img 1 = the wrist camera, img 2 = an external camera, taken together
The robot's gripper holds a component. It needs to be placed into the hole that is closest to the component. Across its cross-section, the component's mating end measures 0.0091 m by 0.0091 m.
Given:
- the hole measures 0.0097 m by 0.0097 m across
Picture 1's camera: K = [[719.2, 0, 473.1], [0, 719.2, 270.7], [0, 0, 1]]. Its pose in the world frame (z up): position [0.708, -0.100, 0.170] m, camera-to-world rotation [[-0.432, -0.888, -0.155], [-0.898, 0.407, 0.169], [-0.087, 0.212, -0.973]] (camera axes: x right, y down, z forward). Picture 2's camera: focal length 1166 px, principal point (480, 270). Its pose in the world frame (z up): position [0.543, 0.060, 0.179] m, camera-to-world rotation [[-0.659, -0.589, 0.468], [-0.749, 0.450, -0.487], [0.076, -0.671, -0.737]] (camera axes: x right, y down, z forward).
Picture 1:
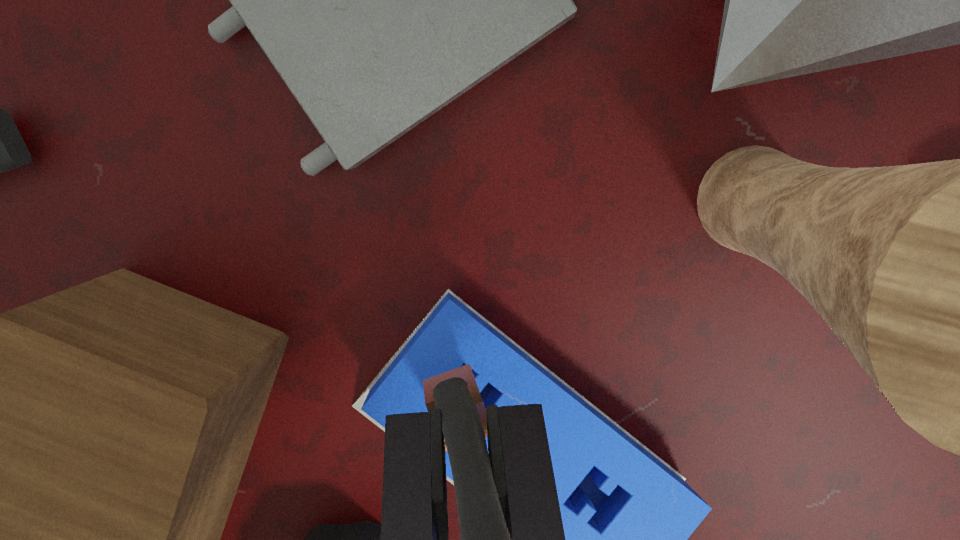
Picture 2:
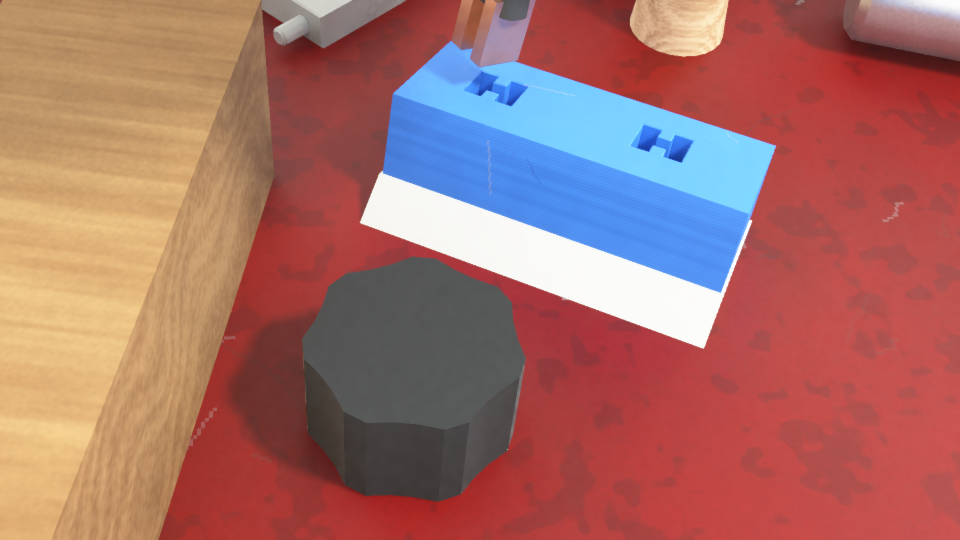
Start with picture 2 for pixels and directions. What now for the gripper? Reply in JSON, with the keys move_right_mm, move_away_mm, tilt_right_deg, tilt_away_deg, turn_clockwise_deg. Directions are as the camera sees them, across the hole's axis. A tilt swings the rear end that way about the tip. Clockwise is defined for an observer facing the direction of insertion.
{"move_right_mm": 3.4, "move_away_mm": -1.1, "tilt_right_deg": -5, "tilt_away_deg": 4, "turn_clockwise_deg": -32}
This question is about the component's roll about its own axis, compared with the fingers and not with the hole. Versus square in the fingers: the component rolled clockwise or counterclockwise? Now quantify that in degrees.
15° counterclockwise
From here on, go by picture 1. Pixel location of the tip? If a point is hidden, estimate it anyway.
(454, 393)
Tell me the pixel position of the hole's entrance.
(467, 397)
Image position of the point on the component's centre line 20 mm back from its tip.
(463, 433)
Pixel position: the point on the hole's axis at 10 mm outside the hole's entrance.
(469, 410)
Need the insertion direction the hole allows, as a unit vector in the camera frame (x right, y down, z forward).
[-0.05, -0.05, 1.00]
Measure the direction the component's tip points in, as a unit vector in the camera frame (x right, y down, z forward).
[-0.10, -0.15, 0.98]
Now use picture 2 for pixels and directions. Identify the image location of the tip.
(484, 51)
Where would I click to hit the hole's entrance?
(496, 87)
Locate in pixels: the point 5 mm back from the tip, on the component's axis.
(490, 28)
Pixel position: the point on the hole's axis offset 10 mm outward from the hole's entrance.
(505, 39)
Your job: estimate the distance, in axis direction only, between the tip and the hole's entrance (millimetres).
6.3
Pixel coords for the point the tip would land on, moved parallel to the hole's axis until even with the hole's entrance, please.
(478, 81)
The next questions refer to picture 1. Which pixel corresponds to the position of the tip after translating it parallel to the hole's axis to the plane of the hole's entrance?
(453, 386)
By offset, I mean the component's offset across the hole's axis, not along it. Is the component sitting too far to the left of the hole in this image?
Yes
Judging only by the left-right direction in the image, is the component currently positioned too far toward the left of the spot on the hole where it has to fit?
Yes
